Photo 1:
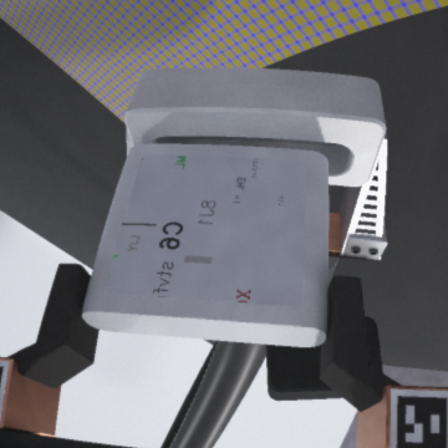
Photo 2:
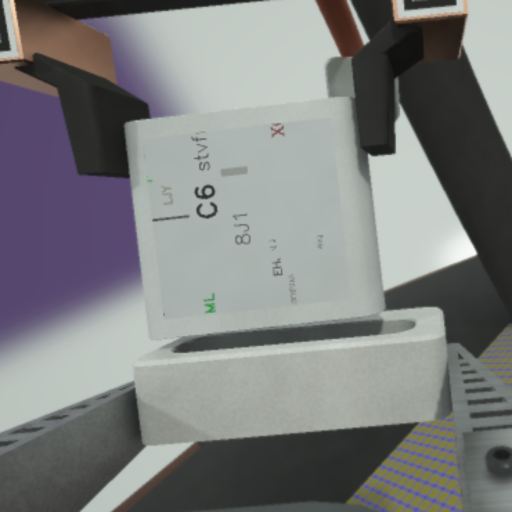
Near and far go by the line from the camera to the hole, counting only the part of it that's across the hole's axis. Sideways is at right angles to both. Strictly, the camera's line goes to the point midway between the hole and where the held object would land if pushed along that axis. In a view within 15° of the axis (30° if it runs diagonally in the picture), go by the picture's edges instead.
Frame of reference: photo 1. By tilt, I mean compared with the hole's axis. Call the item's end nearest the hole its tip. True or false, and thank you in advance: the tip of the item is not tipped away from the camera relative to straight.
False
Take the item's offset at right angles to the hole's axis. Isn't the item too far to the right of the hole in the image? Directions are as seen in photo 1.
No
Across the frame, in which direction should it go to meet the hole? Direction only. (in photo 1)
right
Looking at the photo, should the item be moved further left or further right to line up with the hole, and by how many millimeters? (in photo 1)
Further right, 7.4 mm
